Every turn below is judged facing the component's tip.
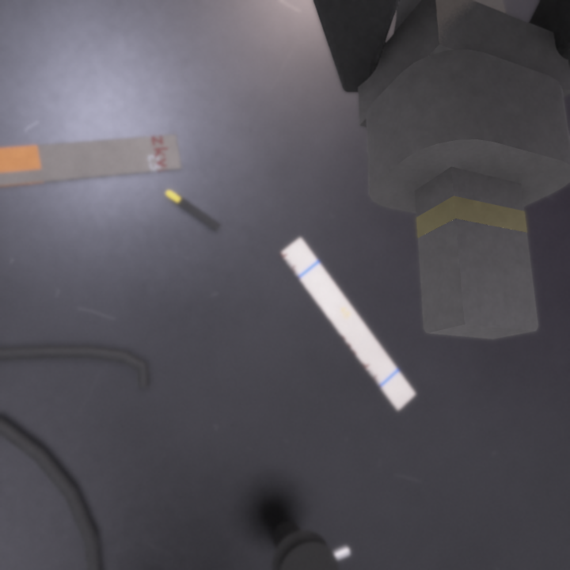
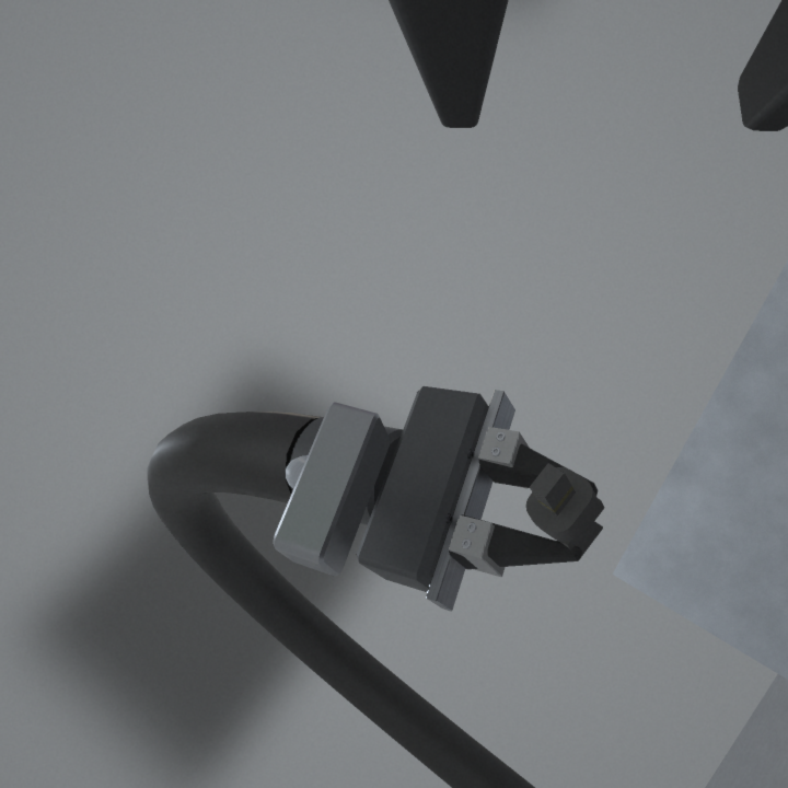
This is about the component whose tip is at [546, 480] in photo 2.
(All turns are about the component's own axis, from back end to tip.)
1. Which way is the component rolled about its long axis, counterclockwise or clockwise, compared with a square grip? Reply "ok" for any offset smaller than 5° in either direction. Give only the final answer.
clockwise
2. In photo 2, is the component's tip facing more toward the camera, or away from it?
toward
